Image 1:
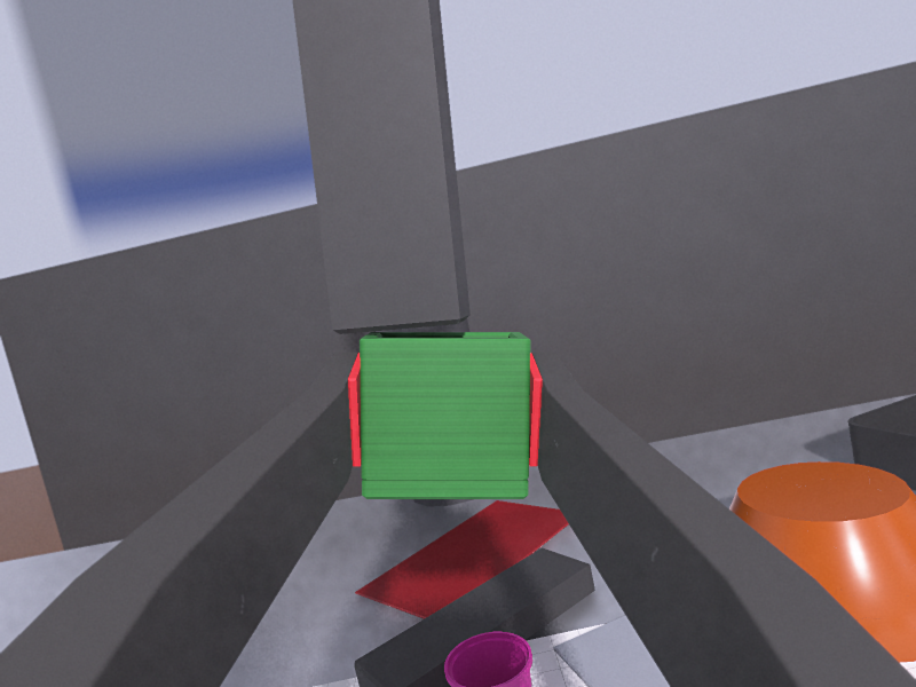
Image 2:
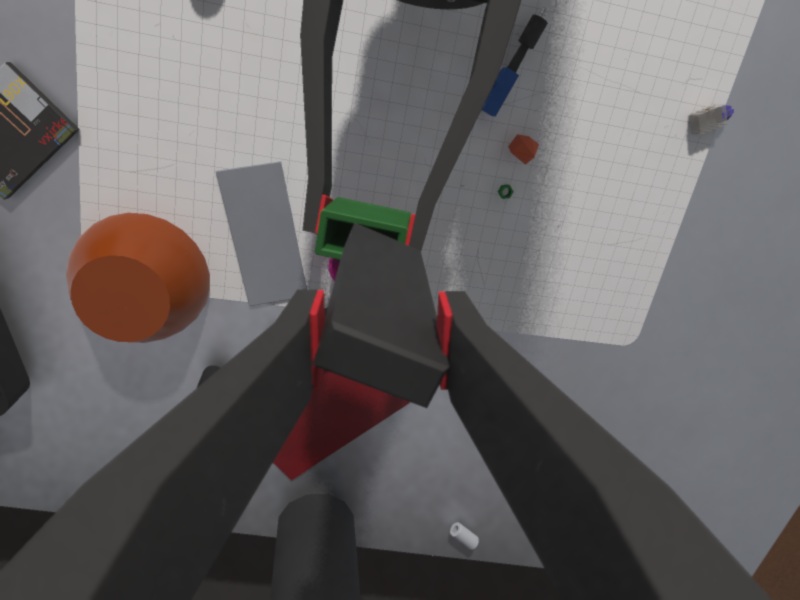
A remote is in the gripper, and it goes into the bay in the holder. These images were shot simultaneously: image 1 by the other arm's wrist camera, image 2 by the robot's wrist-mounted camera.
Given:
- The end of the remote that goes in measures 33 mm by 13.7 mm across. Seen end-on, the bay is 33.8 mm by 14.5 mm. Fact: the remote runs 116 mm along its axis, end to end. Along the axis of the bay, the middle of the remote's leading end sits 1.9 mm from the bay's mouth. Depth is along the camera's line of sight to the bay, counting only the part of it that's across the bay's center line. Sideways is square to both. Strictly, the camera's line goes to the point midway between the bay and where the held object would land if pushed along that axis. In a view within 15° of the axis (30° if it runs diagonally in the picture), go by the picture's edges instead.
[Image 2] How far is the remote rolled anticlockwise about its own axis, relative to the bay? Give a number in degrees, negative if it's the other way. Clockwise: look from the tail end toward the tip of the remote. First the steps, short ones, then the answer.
Across its tip, its midline runs from (351, 236) to (411, 261)
Matched to the bay, that would run from (349, 243) to (414, 255)
So it's rolled about 13° clockwise
Final answer: -13
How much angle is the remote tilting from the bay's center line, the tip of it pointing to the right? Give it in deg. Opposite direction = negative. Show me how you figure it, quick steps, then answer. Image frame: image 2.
Tip at (382, 249)
50 mm back along its center line: (381, 284)
If it were straight, that would be at (368, 282)
The difference has a component of 13.0 px to the right
At about 2.67 px/mm, that's 13.0 / 2.67 = 4.9 mm
Its tail end leans asin(4.9 / 50) = 6° that way, so its tip points to the left
Final answer: -6
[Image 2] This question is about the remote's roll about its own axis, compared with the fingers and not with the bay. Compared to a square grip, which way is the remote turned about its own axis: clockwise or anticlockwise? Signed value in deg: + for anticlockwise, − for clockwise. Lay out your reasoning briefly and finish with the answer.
Across its tip, its midline runs from (351, 236) to (411, 261)
Square in the fingers, that would run from (349, 249) to (414, 249)
So it's rolled about 23° clockwise
Final answer: -23
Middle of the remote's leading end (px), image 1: (403, 327)
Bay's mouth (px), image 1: (445, 335)
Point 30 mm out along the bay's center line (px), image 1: (445, 216)
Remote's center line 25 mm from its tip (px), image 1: (392, 229)
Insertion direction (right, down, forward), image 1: [0.00, 1.00, 0.10]
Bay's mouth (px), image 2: (360, 241)
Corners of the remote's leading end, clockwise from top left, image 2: (356, 225), (416, 251), (407, 272), (347, 247)
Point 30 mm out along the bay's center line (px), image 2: (350, 258)
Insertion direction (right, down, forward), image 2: [0.09, -0.34, 0.94]
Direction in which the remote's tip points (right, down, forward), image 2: [-0.01, -0.35, 0.94]
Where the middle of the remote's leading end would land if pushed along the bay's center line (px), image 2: (382, 248)
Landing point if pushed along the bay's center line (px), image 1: (403, 334)
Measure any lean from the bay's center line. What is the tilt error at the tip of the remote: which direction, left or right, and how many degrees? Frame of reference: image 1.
Right, 6°
